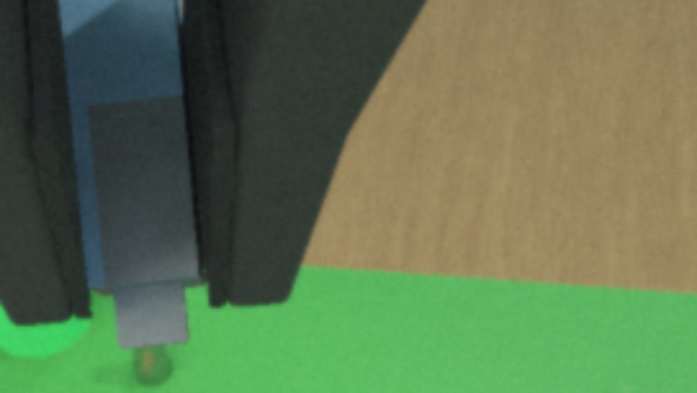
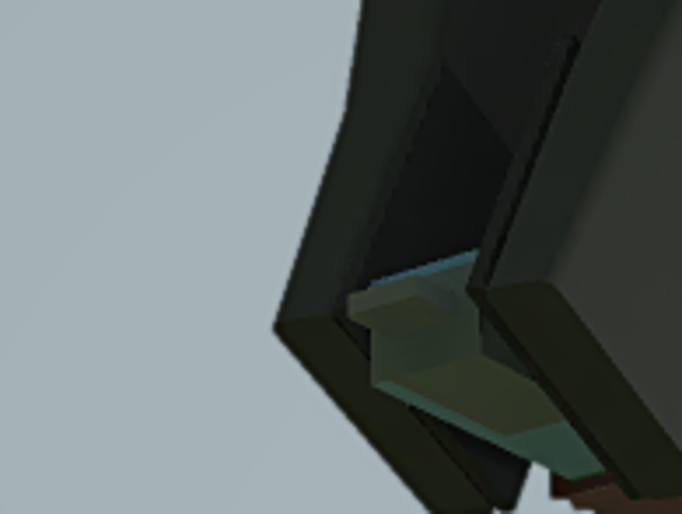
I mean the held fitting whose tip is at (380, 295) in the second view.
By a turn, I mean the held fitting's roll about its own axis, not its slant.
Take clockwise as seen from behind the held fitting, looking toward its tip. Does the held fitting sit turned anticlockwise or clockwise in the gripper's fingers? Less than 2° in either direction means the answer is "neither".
Clockwise

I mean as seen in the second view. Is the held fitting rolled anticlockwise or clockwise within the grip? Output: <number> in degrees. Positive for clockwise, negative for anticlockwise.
-7

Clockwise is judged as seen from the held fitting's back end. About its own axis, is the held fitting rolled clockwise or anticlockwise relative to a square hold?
Clockwise

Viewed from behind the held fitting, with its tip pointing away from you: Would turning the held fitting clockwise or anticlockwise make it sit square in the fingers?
Anticlockwise
